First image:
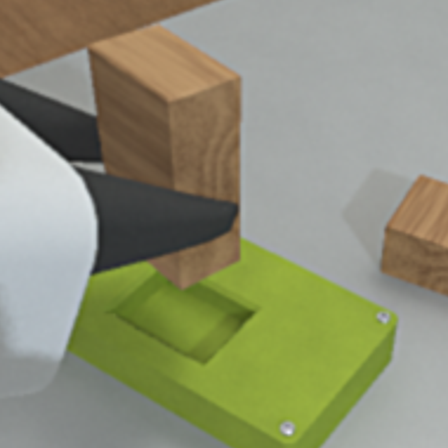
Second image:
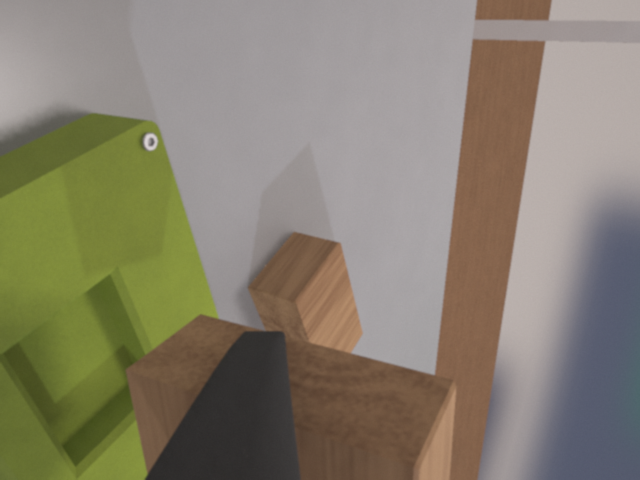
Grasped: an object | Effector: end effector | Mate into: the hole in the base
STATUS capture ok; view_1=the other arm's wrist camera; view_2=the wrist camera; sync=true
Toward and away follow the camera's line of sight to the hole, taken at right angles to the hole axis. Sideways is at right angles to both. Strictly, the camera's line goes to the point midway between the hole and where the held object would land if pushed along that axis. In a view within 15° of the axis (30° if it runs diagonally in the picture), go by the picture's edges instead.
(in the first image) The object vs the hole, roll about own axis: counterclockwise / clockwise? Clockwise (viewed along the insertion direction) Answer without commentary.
clockwise
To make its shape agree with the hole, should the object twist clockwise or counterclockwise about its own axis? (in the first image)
counterclockwise
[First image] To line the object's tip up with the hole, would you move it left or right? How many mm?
left, 1.5 mm
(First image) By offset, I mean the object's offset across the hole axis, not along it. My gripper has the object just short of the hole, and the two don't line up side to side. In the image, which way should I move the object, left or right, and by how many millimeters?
Left, 1.5 mm
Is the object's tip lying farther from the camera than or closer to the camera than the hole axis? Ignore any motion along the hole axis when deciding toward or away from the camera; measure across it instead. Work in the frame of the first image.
farther
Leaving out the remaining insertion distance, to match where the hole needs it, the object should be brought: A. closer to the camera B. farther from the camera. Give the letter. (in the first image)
A
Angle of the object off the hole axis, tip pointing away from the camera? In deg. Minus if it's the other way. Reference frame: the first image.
-4.0
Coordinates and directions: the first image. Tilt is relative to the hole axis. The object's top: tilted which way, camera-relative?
Away from the camera.
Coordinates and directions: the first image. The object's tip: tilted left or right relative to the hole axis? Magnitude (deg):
left, 4.0°
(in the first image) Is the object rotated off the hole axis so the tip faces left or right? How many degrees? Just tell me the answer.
left, 4.0°
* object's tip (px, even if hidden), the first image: (176, 249)
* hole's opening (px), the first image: (182, 308)
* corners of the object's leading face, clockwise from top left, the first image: (117, 236), (172, 211), (237, 261), (181, 289)
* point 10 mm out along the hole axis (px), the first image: (179, 290)
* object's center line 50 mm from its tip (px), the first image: (167, 121)
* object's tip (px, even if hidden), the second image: (174, 404)
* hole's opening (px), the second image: (97, 373)
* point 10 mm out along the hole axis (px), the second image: (119, 385)
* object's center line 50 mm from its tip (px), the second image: (347, 465)
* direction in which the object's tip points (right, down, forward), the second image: [-0.89, -0.15, 0.43]
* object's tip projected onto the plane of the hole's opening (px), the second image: (102, 368)
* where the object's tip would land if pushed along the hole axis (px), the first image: (185, 305)
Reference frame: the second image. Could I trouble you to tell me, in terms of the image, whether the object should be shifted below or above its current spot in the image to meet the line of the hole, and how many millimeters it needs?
Below, 2.0 mm
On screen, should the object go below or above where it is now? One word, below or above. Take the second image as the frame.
below
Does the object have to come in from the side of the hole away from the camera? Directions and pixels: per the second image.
Yes
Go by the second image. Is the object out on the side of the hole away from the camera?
Yes
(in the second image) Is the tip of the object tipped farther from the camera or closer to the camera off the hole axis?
closer
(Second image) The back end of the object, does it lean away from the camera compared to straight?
Yes
